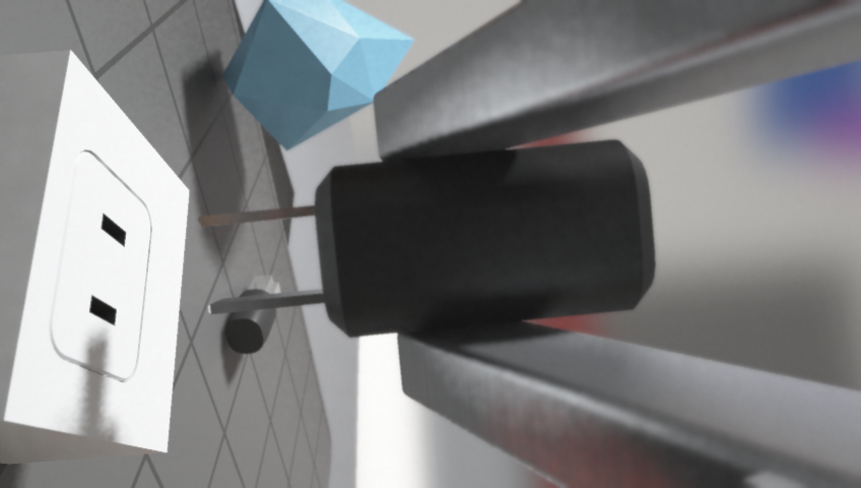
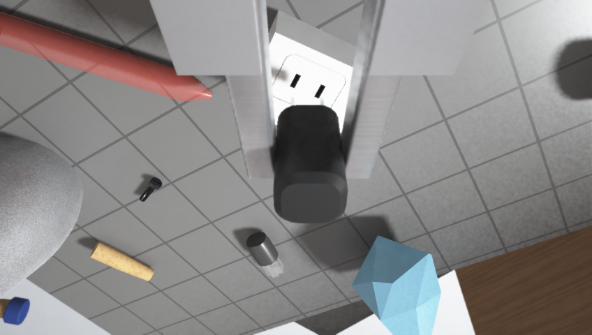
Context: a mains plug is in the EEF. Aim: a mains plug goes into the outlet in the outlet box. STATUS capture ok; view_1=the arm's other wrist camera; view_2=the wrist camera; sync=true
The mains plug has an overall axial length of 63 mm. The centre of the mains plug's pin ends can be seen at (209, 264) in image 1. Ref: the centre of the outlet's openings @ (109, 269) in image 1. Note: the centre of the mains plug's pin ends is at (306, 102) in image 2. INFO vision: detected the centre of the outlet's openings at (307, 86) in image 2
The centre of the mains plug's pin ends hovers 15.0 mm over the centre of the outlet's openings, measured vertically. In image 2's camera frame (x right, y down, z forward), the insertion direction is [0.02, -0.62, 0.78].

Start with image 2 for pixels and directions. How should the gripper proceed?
Turn the mains plug 25° clockwise, as seen from its back end. Then slide it straight in.

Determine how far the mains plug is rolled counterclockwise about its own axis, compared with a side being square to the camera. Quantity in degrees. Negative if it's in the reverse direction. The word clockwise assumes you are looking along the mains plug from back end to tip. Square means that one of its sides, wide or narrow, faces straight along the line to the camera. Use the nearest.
-3
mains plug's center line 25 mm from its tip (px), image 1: (377, 247)
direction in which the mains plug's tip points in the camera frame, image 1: [-1.00, 0.10, -0.01]
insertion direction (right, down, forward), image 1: [-1.00, 0.08, 0.01]
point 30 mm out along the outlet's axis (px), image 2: (307, 121)
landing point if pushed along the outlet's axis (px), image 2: (307, 86)
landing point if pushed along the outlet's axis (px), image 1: (109, 271)
